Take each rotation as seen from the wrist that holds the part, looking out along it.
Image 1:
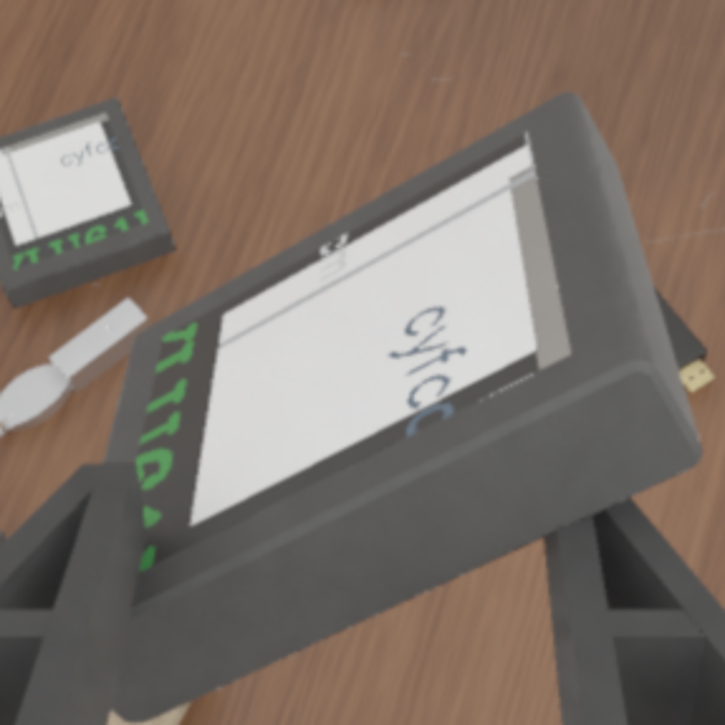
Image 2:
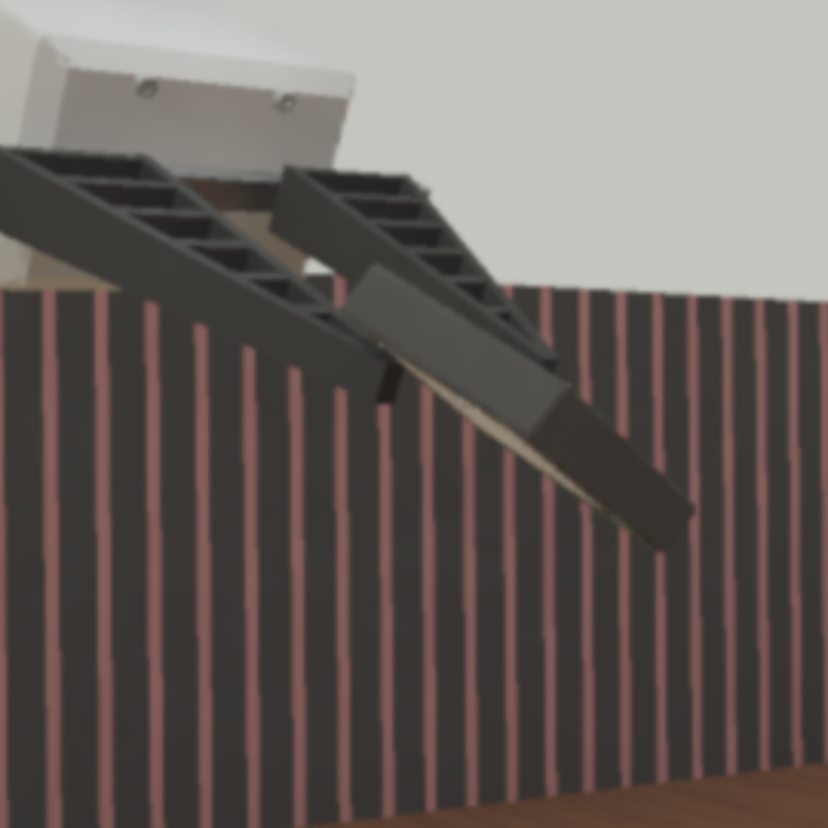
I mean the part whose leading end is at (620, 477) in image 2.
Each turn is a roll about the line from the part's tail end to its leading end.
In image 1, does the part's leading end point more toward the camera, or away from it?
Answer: Away
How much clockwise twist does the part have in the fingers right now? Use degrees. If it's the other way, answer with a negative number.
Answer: -31
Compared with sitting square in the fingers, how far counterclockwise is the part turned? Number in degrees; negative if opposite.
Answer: 31
